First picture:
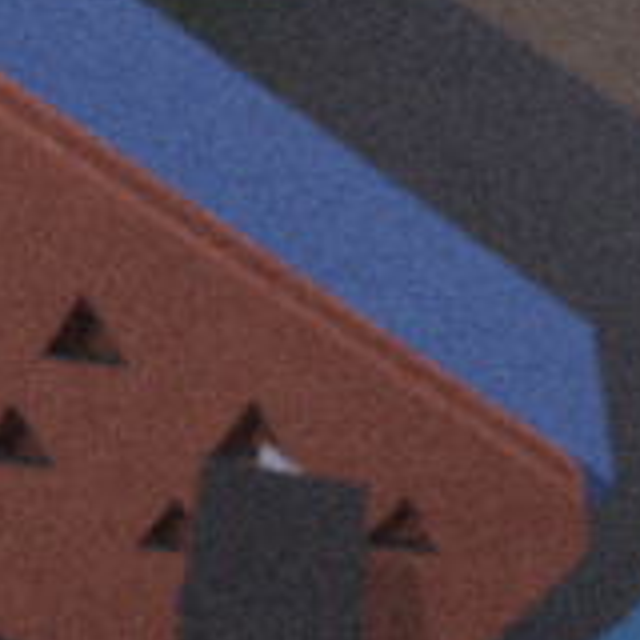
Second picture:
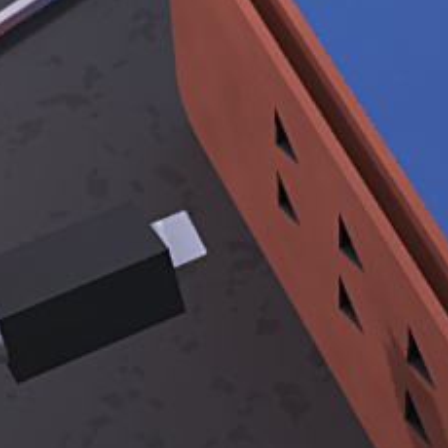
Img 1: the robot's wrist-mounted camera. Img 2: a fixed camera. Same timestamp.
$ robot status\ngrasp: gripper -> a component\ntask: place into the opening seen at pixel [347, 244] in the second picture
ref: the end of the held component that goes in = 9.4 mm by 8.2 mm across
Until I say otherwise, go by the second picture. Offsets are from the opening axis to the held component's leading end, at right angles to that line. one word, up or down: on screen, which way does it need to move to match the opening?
down

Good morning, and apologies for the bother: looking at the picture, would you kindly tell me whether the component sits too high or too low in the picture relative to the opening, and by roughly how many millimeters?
Too high, by 11 mm

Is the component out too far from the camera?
No

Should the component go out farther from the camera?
Yes
